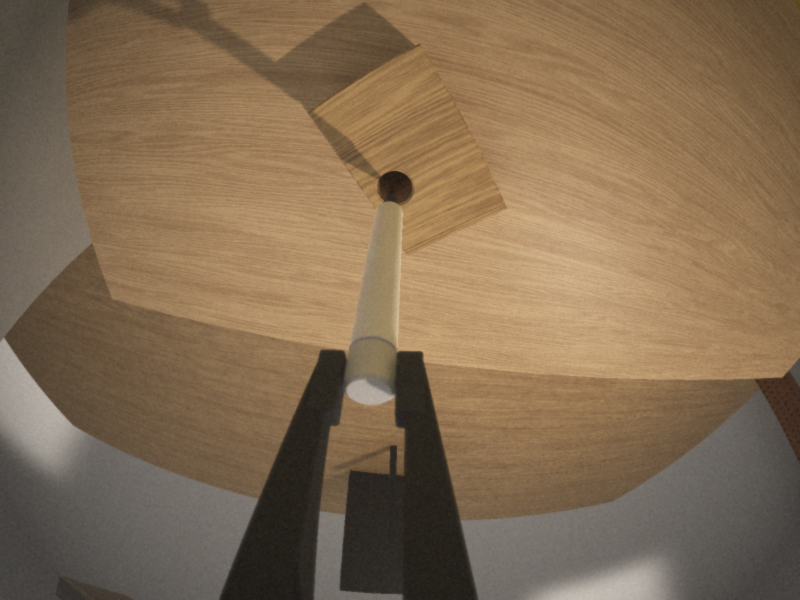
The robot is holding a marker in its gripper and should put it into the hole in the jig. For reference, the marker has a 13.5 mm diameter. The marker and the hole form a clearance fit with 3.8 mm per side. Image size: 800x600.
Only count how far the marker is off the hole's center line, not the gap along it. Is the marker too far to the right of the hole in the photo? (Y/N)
N
